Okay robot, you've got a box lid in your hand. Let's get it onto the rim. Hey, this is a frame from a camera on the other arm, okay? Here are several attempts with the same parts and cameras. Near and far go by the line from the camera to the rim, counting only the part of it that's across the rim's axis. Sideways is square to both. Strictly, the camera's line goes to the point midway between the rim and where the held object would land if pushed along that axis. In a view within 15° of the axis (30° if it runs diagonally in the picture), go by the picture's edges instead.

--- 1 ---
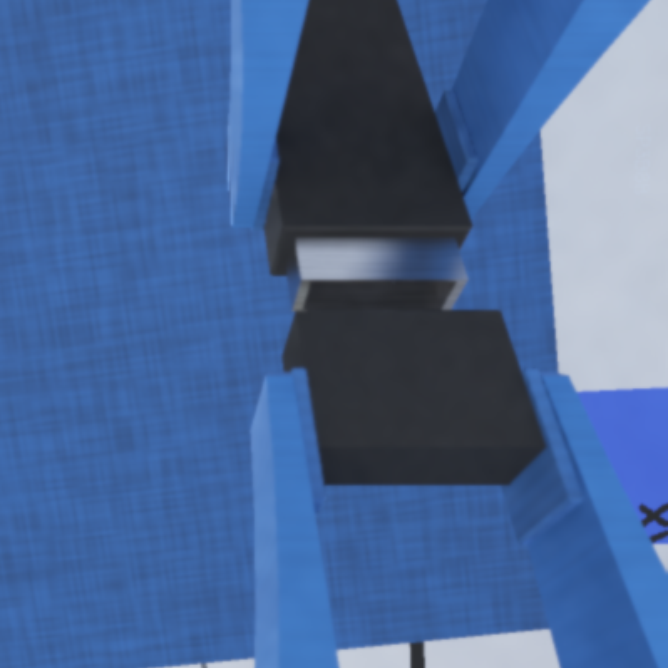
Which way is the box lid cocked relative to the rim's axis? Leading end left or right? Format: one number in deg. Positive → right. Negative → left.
0
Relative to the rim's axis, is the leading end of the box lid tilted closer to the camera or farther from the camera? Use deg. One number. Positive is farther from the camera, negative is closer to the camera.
0
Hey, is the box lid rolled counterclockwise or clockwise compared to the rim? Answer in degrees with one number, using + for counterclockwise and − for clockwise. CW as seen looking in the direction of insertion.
0
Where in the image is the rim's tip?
(377, 295)

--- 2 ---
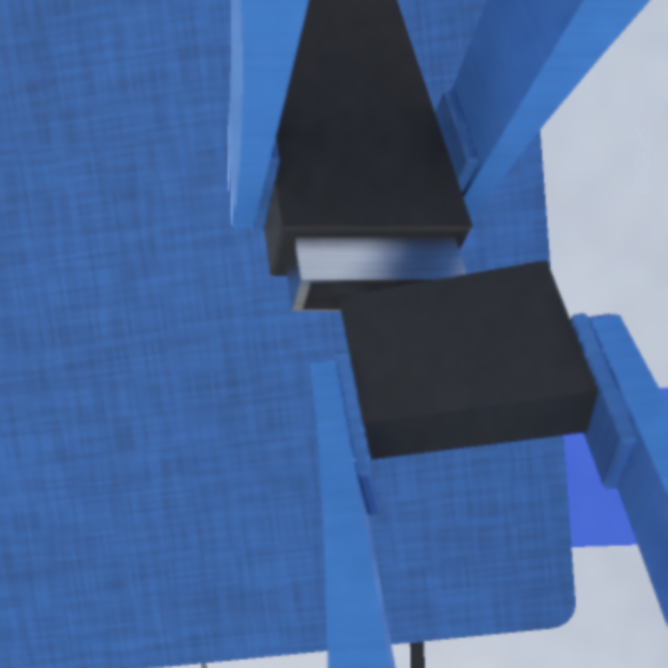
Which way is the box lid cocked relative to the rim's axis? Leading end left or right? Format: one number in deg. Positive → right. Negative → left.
0
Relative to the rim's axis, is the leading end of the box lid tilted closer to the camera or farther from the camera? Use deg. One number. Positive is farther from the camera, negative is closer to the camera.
0
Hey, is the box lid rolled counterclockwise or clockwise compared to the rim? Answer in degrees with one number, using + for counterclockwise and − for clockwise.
18
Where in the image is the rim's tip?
(377, 295)
